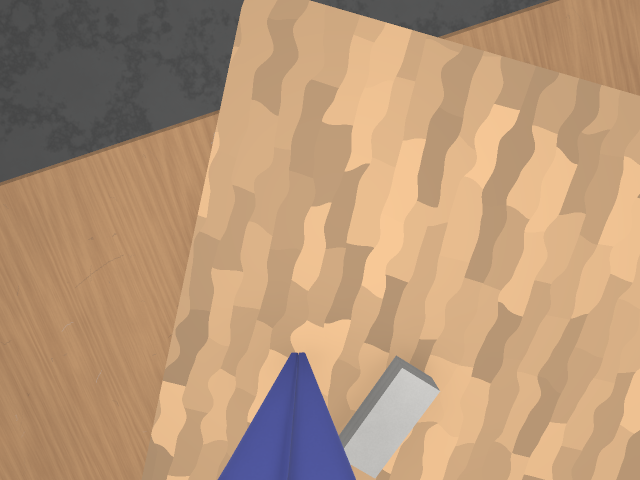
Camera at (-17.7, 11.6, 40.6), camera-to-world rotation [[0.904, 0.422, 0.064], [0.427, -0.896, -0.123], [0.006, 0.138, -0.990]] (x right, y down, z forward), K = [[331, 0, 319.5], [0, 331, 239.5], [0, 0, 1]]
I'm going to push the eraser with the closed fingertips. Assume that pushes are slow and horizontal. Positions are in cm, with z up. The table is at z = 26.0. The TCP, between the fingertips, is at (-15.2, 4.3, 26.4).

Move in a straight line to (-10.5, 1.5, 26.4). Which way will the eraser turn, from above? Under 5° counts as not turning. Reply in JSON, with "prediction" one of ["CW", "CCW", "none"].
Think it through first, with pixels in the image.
The push goes from (298, 362) to (362, 453).
In the image, it goes mostly down.
The center of mass is at (385, 416).
The push's line passes left of the center of mass.
Pushing down, left of the center of mass, turns it counterclockwise.
Answer: {"prediction": "CCW"}
